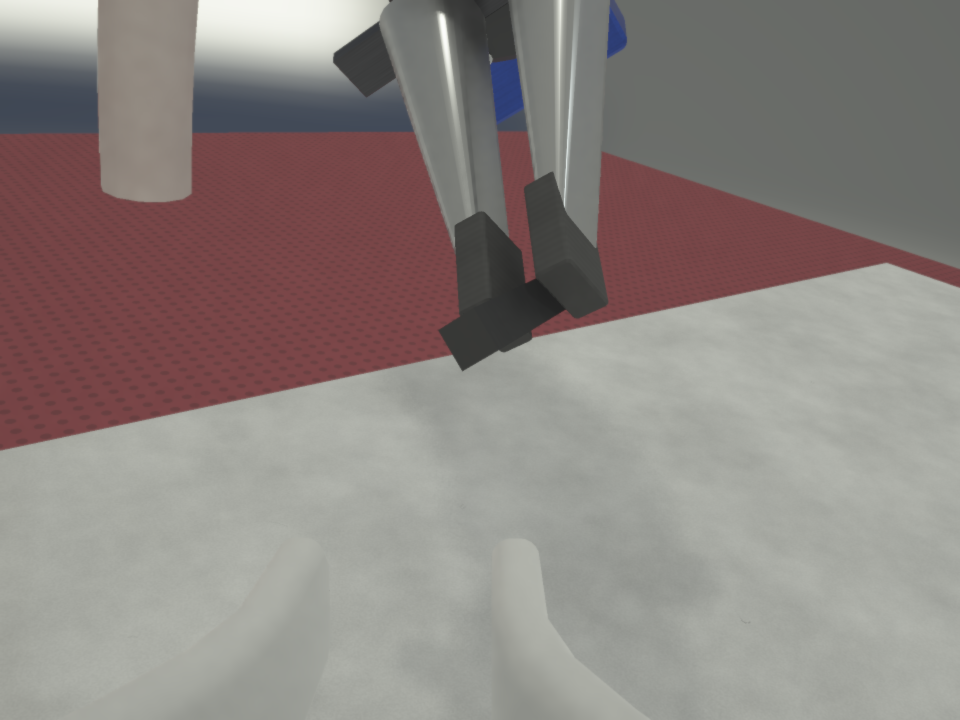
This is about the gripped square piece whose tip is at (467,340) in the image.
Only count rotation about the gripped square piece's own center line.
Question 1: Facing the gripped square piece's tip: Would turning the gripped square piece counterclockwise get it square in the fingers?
No

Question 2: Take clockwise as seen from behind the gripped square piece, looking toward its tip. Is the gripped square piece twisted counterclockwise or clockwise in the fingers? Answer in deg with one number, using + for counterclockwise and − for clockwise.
-5

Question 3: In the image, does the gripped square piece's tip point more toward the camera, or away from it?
Toward

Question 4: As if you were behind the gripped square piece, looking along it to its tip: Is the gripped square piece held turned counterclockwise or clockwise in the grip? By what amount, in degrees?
5° clockwise
